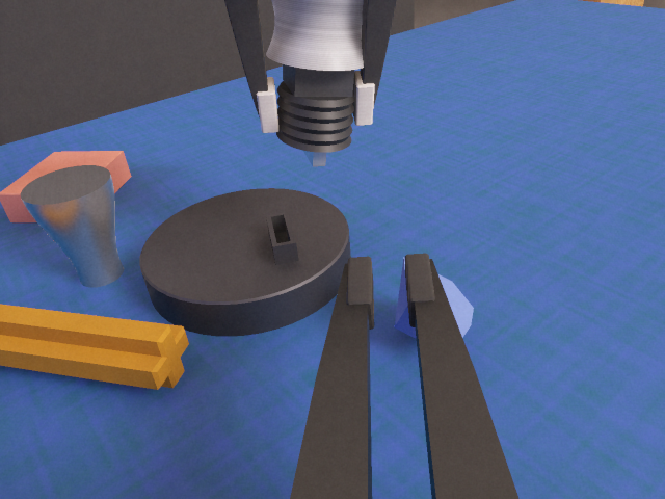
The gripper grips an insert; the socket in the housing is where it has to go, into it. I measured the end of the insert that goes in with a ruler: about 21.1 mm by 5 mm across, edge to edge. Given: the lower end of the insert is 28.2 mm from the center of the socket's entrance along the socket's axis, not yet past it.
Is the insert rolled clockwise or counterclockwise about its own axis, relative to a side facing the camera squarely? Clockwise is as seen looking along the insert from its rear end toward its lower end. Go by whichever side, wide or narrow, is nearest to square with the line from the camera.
counterclockwise
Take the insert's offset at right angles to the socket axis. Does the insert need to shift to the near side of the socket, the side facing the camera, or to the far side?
near
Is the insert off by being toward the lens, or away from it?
Away from the lens, 3.7 mm.
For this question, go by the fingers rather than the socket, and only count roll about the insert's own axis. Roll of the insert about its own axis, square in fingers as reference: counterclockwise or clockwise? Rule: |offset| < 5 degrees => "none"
counterclockwise
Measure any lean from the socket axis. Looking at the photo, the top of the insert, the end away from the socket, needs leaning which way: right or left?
left
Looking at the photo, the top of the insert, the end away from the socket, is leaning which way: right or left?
right
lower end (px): (312, 156)
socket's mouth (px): (280, 228)
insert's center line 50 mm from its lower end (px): (319, 18)
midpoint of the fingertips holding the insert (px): (316, 121)
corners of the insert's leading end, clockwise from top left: (301, 147), (312, 147), (325, 166), (312, 166)
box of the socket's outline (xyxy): [270, 214, 290, 243]
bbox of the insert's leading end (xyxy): [301, 147, 325, 166]
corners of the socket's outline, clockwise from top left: (270, 217), (283, 214), (290, 241), (277, 243)
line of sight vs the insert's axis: 69.0 degrees
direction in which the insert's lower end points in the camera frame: [-0.07, 0.86, 0.50]
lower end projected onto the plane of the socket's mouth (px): (319, 218)
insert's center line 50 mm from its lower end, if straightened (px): (298, 20)
